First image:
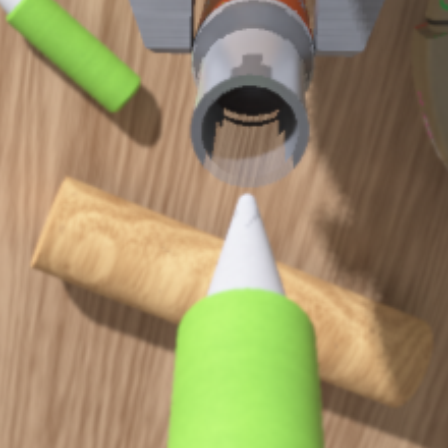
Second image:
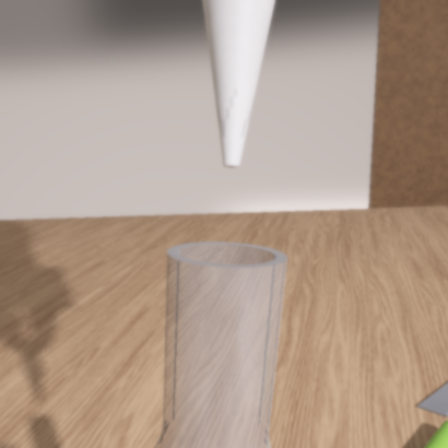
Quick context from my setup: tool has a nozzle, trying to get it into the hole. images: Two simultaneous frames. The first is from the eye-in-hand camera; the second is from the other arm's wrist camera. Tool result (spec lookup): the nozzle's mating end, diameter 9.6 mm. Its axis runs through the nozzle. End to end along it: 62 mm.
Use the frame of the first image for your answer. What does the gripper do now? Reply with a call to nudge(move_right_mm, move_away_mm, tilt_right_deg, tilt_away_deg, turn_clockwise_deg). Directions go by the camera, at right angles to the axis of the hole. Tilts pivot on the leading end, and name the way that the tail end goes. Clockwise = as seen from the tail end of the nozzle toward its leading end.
nudge(-0.1, -4.9, -1, -11, 0)
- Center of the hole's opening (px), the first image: (249, 132)
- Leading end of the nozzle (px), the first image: (247, 201)
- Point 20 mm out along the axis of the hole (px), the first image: (246, 197)
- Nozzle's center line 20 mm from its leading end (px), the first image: (246, 318)
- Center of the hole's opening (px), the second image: (226, 253)
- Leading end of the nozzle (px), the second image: (231, 166)
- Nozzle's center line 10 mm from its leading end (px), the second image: (235, 79)
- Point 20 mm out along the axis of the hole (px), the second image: (238, 67)
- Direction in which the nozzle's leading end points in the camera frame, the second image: [-0.03, 0.99, 0.15]
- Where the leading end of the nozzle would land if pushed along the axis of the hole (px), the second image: (226, 245)
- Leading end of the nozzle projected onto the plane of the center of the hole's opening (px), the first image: (248, 170)
